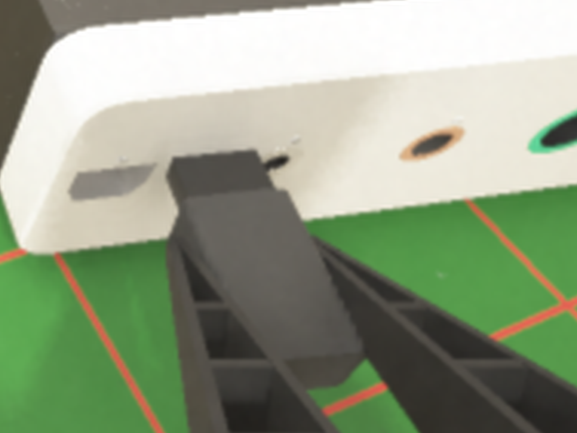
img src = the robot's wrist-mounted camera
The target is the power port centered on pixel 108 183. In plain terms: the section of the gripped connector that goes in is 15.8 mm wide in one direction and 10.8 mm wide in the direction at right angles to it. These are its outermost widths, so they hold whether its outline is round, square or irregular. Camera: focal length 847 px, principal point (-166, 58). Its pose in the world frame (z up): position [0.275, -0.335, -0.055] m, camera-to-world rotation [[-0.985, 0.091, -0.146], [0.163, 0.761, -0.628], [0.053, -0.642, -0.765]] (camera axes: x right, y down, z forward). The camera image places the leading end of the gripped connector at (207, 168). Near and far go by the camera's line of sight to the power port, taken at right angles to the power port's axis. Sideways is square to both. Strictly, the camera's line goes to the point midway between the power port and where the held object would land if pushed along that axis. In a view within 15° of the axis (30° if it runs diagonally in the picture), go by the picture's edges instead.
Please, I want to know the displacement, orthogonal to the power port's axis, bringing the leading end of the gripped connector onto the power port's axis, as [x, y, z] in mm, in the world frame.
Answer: [18.6, 0.0, -3.4]

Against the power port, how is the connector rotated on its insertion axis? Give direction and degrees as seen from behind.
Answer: Anticlockwise 8°

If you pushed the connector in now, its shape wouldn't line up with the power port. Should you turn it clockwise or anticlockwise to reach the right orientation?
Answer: Turn it clockwise.

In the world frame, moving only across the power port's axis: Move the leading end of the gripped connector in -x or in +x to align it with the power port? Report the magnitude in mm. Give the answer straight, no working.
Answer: 19 mm +x

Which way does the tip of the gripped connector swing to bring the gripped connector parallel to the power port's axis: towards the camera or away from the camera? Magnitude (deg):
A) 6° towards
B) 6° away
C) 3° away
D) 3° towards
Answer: A

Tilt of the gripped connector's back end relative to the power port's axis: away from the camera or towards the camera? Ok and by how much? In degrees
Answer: 6° towards

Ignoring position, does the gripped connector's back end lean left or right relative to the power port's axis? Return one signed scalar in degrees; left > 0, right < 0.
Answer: 4

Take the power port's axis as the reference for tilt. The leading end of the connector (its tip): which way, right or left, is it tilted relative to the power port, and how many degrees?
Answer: Right, 4°

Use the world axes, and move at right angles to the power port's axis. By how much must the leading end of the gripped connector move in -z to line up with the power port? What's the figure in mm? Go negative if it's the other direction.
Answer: 3
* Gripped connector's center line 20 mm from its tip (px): (247, 261)
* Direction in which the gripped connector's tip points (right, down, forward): [-0.06, -0.73, 0.68]
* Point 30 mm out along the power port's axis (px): (173, 332)
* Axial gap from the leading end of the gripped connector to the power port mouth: 1 mm
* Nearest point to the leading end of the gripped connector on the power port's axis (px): (111, 188)
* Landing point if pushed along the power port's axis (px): (204, 163)
